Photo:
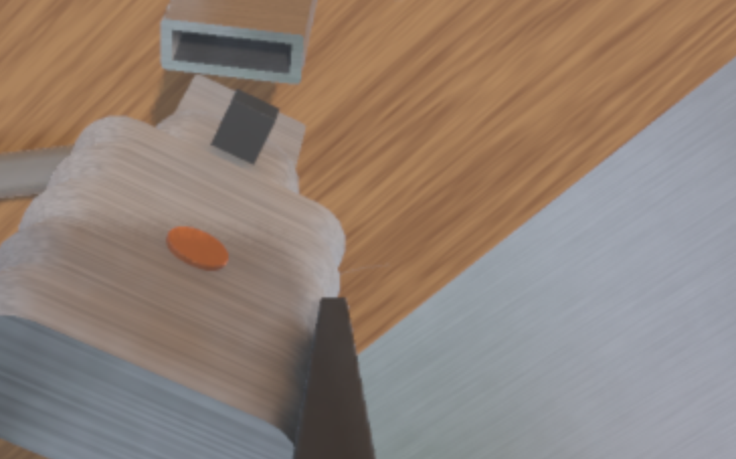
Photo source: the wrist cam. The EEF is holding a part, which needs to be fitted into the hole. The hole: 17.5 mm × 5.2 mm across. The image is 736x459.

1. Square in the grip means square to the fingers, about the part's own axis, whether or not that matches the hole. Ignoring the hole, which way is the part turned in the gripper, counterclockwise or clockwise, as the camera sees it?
It's turned clockwise in the gripper.
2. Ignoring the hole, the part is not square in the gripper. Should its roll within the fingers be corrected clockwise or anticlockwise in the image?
Anticlockwise
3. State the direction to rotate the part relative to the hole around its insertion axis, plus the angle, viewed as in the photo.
counterclockwise, 20°
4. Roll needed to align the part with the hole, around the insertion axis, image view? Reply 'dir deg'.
ccw 20
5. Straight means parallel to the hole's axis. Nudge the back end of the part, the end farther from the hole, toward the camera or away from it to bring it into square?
Away from it
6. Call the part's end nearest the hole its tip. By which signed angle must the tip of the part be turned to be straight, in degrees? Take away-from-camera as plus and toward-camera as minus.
-13°
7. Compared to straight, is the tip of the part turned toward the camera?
No
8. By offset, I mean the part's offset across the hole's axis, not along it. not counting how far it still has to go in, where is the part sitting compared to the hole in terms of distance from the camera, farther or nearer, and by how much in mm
farther, 1.1 mm
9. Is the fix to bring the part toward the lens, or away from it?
Toward the lens, 1.1 mm.
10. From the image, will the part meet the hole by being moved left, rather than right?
Yes
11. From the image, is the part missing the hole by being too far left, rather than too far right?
No
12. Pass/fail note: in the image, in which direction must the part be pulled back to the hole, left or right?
Left
